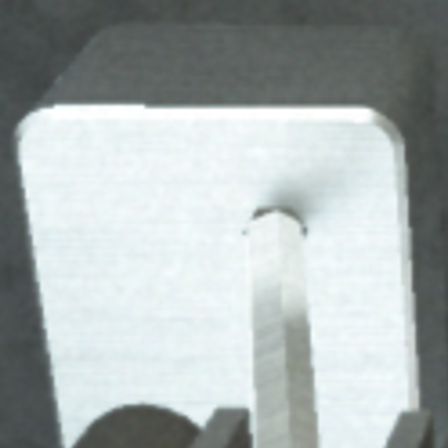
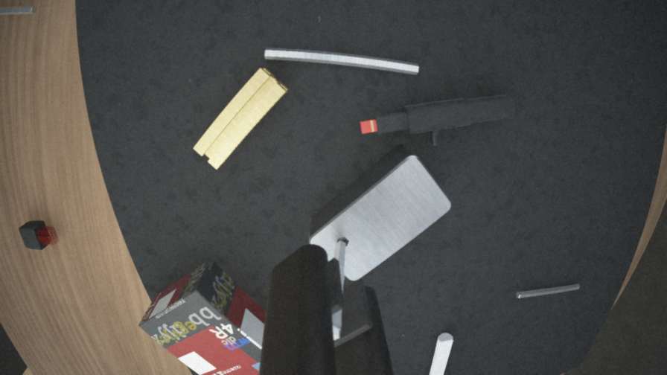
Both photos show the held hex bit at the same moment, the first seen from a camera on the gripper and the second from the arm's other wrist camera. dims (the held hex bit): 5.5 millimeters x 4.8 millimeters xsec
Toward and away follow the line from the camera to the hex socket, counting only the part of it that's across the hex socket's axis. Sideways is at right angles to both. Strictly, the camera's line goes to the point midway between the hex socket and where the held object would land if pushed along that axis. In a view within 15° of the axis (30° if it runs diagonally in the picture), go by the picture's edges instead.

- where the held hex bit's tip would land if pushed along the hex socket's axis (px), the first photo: [278, 222]
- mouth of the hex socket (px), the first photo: [276, 231]
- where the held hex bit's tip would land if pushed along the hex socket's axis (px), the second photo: [340, 243]

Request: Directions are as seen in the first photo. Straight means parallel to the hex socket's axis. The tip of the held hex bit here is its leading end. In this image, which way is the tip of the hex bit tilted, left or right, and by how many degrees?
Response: Left, 14 degrees
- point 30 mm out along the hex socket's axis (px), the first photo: [193, 414]

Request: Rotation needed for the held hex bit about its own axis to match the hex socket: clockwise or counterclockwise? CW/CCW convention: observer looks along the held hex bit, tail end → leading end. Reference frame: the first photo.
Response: clockwise

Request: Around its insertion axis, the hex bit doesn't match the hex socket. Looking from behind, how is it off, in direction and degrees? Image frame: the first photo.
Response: Counter-clockwise by 19°
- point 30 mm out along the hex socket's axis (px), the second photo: [348, 281]
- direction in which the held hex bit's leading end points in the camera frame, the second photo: [0.06, -0.15, 0.99]

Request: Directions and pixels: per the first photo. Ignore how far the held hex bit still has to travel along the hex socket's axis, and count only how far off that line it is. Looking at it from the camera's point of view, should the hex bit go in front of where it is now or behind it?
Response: behind

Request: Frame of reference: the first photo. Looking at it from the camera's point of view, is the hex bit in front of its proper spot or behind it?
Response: front
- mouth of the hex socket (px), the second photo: [342, 242]
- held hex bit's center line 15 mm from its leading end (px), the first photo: [278, 324]
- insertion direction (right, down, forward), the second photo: [-0.05, -0.36, 0.93]
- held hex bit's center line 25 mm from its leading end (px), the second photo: [338, 266]
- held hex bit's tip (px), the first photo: [273, 233]
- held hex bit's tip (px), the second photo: [340, 245]

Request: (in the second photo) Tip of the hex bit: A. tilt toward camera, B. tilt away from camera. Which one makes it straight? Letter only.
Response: A

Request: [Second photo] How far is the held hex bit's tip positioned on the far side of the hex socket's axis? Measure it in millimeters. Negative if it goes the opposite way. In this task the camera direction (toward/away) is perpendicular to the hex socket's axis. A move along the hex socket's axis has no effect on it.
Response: 0
